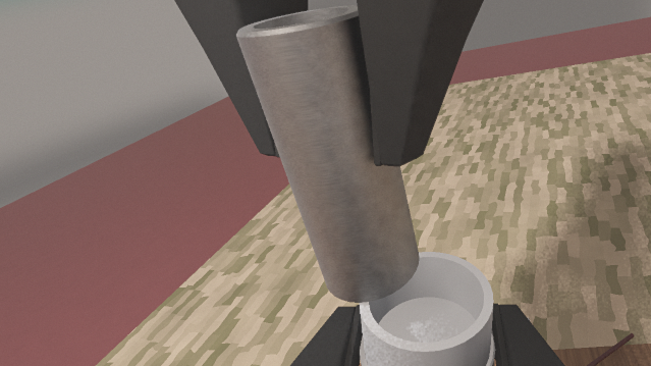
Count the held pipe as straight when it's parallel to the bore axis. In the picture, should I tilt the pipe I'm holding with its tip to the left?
Yes
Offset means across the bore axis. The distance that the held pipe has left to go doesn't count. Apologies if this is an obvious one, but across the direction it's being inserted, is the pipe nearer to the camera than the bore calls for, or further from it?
further
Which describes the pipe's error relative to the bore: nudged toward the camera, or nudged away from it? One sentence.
It's nudged away from the camera.
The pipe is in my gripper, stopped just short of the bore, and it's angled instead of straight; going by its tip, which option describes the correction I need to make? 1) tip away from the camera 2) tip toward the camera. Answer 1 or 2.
2
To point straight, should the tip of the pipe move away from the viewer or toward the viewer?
toward
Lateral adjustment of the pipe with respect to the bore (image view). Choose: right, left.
Right
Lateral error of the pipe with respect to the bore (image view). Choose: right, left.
Left
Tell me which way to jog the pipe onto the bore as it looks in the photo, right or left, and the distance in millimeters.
Right, 16 millimeters
